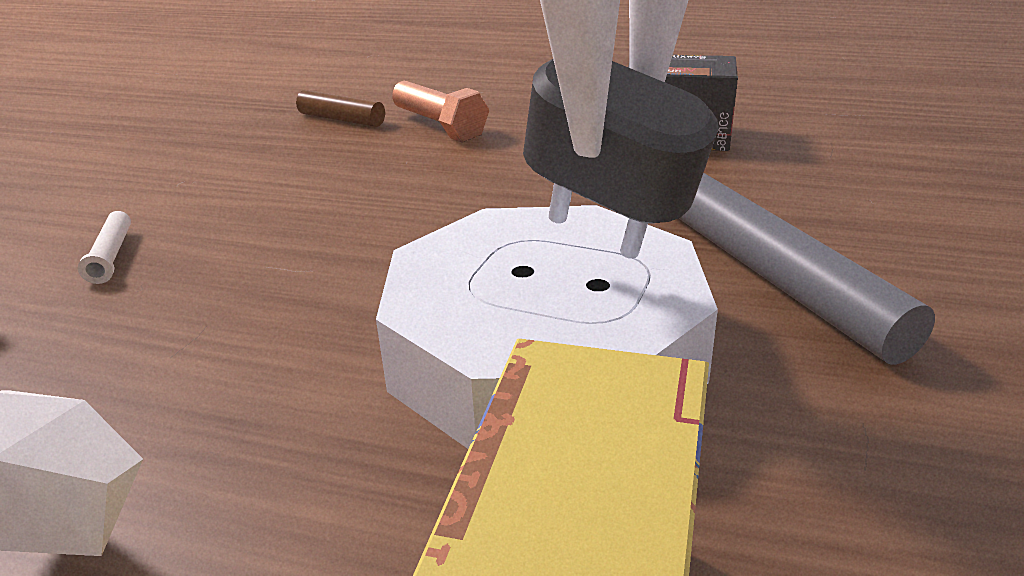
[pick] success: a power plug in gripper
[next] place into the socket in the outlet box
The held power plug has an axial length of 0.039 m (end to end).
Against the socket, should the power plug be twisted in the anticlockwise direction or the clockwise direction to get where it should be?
anticlockwise

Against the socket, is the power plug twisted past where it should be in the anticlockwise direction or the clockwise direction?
clockwise

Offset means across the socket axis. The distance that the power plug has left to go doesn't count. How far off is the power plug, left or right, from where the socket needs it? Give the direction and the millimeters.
7.7 mm right

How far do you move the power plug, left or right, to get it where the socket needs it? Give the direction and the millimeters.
7.7 mm left

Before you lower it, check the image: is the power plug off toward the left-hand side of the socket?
No

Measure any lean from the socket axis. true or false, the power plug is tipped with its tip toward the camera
false

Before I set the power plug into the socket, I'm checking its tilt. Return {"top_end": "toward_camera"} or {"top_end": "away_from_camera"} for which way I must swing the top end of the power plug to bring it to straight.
{"top_end": "away_from_camera"}

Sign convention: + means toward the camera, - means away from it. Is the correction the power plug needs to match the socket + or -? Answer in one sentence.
The correction is +.

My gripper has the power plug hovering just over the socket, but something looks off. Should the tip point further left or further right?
Further right.

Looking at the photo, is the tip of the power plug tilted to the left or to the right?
To the left.
